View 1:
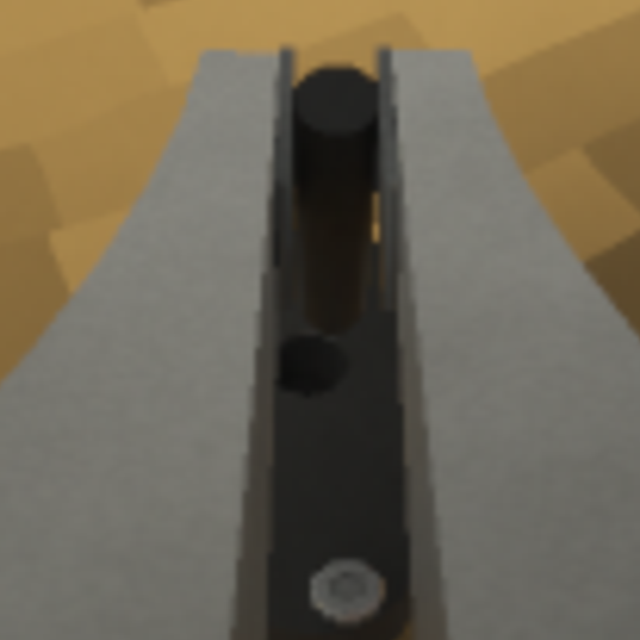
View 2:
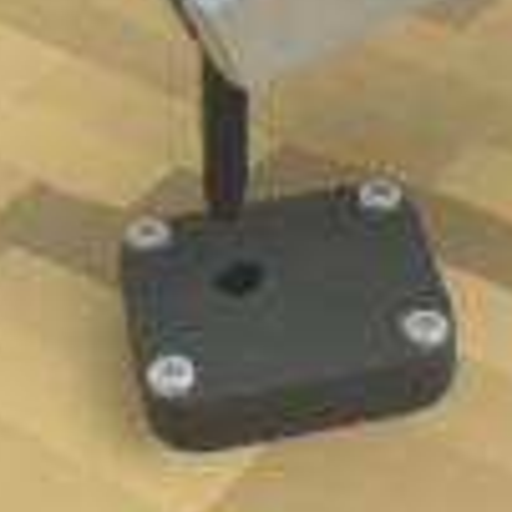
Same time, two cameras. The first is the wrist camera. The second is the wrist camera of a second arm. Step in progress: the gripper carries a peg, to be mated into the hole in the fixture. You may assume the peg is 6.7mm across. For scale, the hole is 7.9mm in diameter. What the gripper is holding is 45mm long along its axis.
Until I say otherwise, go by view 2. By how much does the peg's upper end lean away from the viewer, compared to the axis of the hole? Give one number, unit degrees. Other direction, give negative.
4
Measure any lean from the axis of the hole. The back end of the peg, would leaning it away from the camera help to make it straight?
No
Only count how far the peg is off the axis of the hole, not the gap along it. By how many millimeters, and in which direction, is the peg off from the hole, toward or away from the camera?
3 mm away from the camera
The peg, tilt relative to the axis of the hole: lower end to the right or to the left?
left
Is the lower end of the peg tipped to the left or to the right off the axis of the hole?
left
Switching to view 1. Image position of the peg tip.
[332, 315]
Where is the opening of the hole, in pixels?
[308, 362]
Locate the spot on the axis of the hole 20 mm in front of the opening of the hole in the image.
[305, 261]
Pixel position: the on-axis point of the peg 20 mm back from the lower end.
[334, 232]
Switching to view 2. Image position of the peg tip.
[224, 214]
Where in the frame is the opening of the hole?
[238, 276]
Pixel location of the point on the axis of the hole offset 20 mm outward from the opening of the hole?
[219, 176]
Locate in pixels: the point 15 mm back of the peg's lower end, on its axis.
[224, 130]
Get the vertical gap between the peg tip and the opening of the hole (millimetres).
11
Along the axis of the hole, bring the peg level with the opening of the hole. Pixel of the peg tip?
[234, 266]
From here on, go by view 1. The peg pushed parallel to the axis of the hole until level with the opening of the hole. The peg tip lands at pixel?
[332, 367]
